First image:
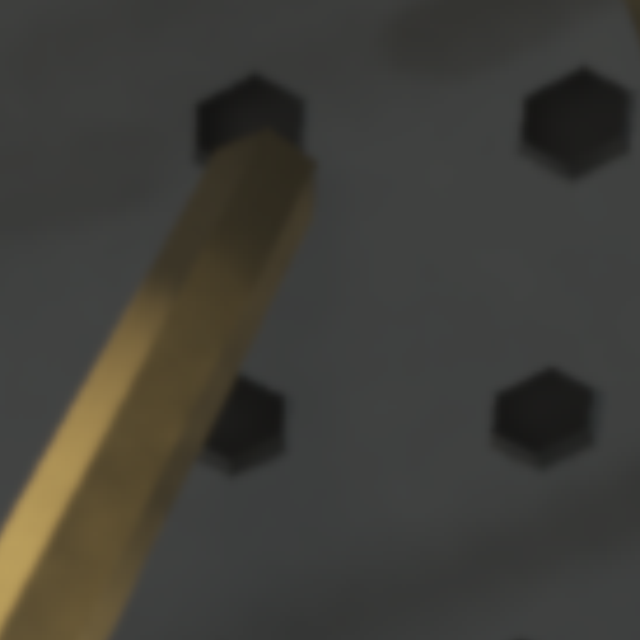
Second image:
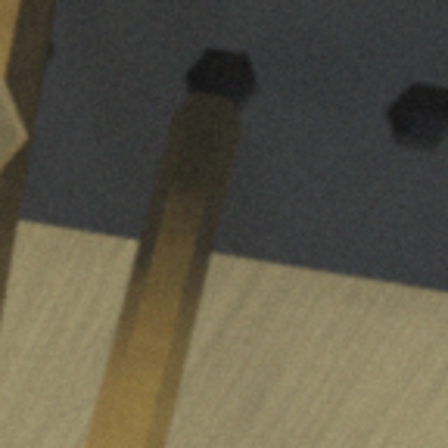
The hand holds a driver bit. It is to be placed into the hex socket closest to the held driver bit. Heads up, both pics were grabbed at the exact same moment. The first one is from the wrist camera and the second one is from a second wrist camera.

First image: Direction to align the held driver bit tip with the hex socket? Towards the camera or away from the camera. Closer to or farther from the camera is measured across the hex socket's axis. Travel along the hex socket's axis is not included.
away

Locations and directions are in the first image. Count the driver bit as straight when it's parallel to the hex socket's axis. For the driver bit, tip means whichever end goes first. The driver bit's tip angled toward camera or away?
away

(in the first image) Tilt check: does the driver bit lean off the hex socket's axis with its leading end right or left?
right

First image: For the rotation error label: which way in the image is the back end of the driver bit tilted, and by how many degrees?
Left, 16°

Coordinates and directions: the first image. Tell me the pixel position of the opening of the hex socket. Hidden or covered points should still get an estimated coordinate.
[251, 133]

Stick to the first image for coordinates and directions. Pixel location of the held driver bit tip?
[266, 181]

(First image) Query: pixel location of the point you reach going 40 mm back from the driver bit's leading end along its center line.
[54, 586]

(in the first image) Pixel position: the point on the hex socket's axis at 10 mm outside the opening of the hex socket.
[273, 239]

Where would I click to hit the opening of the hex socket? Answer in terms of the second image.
[220, 83]

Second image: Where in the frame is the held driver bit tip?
[208, 116]

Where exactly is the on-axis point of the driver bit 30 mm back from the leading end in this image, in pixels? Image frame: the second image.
[133, 411]

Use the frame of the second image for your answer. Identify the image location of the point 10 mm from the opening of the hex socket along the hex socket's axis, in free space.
[218, 140]

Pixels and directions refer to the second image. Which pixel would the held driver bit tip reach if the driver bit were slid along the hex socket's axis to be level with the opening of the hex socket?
[210, 81]

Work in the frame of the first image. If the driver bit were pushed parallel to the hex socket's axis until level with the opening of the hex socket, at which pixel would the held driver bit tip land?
[252, 117]
